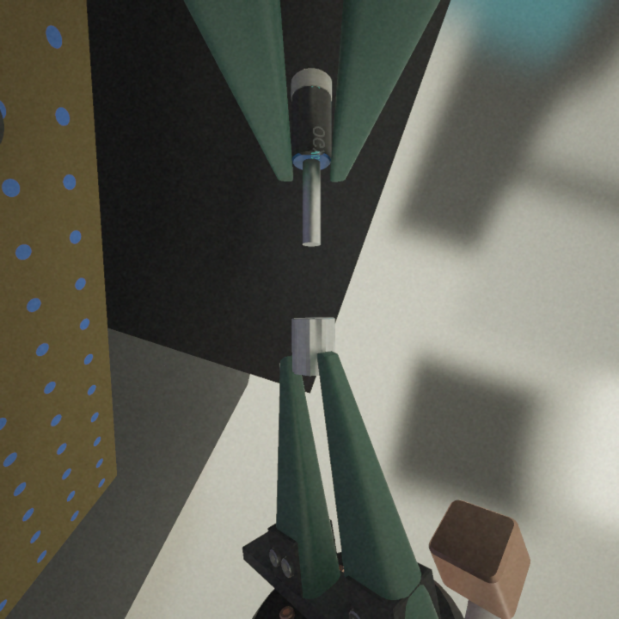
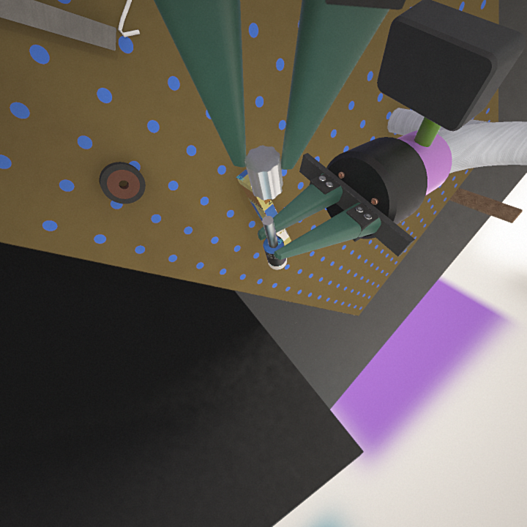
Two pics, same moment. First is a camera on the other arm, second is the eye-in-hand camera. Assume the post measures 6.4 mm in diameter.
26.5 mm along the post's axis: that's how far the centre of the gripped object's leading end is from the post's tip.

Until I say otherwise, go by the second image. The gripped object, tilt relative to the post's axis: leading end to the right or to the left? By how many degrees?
1° left
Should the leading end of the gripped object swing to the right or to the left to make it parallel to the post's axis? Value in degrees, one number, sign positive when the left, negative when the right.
-1
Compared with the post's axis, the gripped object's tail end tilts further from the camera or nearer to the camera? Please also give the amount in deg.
0°
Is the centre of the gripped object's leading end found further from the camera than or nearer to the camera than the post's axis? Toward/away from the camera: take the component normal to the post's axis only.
Further
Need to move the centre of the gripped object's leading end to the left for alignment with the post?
Yes
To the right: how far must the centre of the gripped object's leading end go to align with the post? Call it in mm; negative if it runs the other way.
-3.6
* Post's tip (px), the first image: (311, 244)
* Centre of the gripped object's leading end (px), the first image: (313, 318)
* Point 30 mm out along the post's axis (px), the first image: (311, 327)
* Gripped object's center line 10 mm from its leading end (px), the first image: (313, 346)
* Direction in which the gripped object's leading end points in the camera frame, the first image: [-0.01, -1.00, 0.01]
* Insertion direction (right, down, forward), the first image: [0.00, -1.00, 0.00]
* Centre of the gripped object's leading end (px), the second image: (267, 187)
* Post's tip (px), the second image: (267, 220)
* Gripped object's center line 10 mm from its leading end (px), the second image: (264, 173)
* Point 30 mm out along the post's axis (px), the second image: (259, 186)
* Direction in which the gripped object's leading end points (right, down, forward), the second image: [0.12, 0.39, 0.91]
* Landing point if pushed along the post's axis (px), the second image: (273, 217)
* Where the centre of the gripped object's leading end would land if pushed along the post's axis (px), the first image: (313, 242)
